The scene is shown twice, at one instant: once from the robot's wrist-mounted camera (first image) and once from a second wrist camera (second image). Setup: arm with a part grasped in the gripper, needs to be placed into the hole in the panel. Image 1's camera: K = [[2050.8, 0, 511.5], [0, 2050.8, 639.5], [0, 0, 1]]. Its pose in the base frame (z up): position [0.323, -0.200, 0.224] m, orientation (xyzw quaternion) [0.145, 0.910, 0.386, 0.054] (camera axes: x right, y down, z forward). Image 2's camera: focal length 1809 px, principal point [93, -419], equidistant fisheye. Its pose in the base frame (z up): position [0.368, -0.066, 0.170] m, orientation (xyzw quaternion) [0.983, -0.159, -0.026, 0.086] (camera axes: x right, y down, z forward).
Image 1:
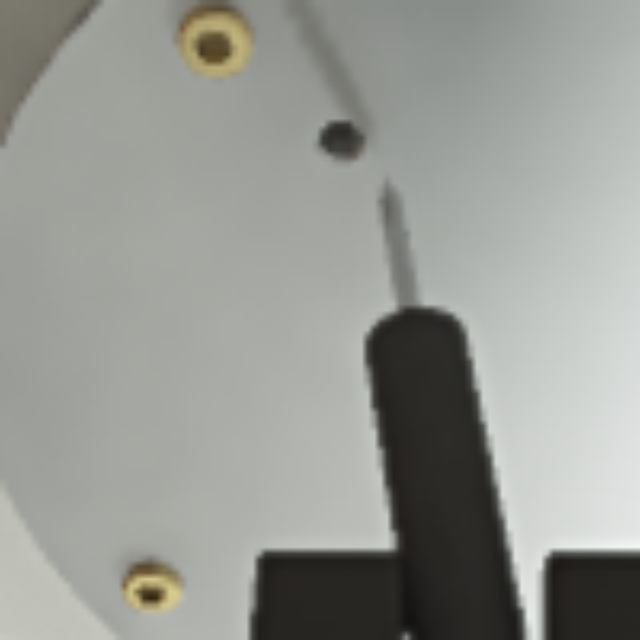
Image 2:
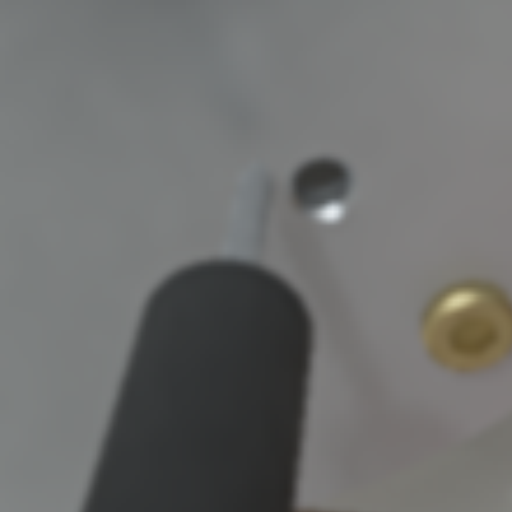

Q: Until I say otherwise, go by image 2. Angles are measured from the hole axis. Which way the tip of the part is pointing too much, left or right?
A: It points too much to the right.
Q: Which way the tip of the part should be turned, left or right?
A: It should be turned to the left.
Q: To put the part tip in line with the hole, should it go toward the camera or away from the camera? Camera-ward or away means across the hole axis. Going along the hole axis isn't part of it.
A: Away
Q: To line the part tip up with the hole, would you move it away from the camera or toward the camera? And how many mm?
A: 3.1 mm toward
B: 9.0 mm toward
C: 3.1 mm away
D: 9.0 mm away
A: C
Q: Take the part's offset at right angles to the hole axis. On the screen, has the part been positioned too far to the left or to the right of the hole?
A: It has been positioned too far to the left.
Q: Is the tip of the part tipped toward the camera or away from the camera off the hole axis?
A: Away
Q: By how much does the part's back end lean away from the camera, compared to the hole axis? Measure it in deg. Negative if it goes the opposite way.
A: -6.4
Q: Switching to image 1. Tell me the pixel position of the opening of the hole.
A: [339, 142]
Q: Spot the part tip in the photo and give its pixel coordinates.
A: [386, 178]
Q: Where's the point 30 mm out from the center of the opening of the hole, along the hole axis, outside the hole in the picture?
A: [321, 375]
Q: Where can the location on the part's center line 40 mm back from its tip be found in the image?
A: [451, 543]
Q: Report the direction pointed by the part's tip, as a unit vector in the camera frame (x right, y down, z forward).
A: [-0.15, -0.77, 0.62]
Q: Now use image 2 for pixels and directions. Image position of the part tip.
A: [260, 163]
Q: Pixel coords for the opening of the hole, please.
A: [322, 187]
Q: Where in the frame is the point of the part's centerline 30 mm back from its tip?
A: [202, 453]
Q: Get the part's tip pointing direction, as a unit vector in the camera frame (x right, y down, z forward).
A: [0.16, -0.09, 0.98]
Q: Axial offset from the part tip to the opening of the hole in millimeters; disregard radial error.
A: 1.5 mm
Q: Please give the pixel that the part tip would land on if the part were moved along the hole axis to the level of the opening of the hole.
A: [258, 150]
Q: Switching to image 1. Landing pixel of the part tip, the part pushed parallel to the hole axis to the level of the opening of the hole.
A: [386, 168]
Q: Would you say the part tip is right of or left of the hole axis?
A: Right
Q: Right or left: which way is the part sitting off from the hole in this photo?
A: right
